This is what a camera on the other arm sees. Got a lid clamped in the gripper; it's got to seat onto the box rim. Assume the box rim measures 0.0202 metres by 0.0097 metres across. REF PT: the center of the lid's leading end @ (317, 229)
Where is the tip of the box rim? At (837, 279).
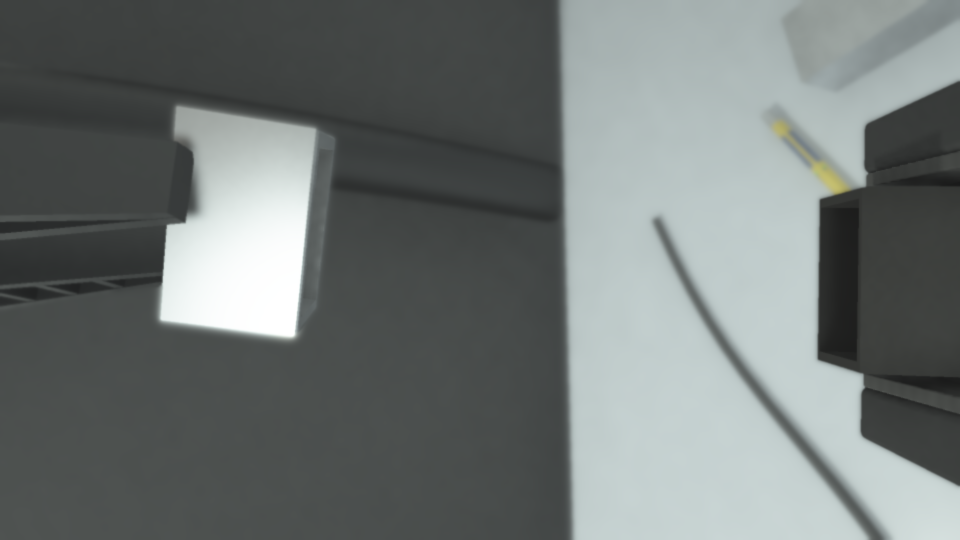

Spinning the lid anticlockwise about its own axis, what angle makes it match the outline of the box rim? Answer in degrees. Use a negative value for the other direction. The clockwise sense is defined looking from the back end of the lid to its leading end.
9
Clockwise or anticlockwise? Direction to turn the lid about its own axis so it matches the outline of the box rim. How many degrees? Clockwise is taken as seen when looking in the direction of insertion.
Anticlockwise, 9°
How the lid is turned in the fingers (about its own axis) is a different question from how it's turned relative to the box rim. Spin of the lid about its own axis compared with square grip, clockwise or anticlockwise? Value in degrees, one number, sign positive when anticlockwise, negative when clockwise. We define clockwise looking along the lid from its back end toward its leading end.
-21
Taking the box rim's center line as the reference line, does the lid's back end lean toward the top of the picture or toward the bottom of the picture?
Up
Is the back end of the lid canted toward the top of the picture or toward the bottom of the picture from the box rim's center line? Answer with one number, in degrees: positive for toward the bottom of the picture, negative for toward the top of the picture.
-7
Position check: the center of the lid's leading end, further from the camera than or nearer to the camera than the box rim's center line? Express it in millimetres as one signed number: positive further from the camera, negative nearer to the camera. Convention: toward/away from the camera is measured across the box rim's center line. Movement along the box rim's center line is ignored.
0.5
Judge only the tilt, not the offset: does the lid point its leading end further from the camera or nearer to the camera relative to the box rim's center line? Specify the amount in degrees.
Further, 14°
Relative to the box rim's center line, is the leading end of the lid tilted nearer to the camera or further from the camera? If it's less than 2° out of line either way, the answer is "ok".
Further
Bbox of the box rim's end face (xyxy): [816, 186, 862, 373]
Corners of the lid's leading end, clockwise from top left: (318, 128), (336, 137), (316, 309), (296, 336)
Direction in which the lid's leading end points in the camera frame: [0.98, 0.13, 0.13]
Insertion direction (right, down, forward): [0.99, 0.02, -0.11]
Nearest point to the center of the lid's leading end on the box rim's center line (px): (316, 270)
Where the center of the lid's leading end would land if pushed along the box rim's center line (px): (837, 234)
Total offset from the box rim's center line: 5.3 mm
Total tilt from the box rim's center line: 16°
